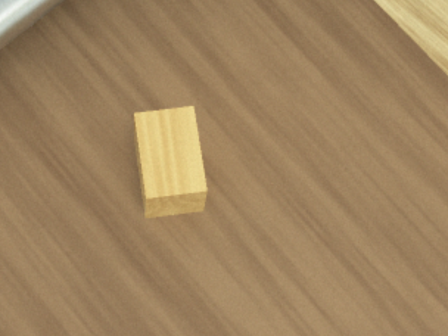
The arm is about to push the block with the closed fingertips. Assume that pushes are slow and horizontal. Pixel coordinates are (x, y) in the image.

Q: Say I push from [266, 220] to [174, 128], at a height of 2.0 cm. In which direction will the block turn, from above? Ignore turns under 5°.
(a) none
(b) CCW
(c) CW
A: b
